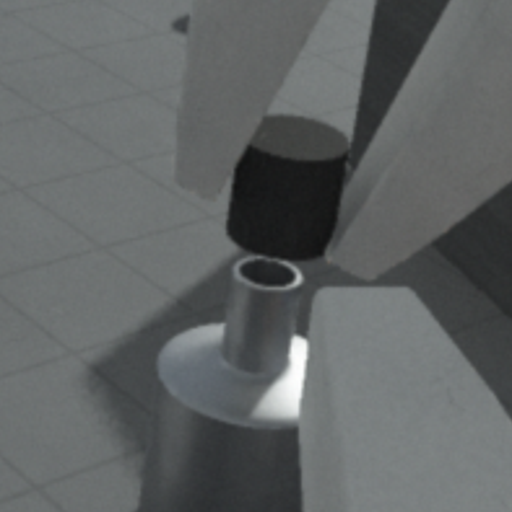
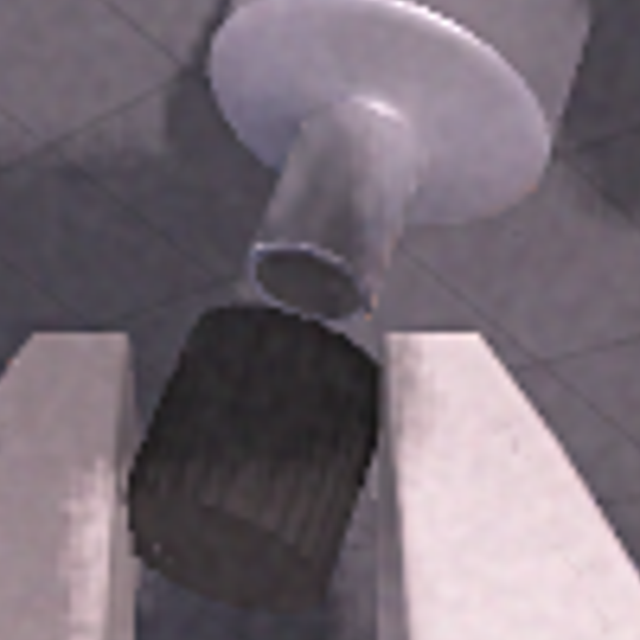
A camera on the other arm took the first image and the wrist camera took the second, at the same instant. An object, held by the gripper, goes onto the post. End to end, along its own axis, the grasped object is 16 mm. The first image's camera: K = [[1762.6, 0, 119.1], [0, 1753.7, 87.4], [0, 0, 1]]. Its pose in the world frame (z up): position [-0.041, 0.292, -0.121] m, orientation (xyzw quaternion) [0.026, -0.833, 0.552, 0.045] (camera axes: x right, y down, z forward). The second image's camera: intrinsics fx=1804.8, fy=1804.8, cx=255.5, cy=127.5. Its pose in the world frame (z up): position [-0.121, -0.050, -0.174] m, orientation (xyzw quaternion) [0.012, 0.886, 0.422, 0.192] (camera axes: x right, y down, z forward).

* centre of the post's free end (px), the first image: [267, 272]
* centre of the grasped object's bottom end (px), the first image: [279, 235]
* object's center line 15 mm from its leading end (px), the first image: [293, 143]
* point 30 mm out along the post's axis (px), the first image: [296, 89]
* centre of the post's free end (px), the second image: [307, 285]
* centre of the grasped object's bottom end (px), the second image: [290, 367]
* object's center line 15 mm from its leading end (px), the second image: [222, 543]
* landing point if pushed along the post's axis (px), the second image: [318, 293]
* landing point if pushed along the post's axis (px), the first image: [273, 276]

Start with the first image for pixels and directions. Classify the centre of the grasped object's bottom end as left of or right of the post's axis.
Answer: right

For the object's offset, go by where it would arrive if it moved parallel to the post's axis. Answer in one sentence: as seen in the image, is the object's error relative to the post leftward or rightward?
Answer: Its error is rightward.
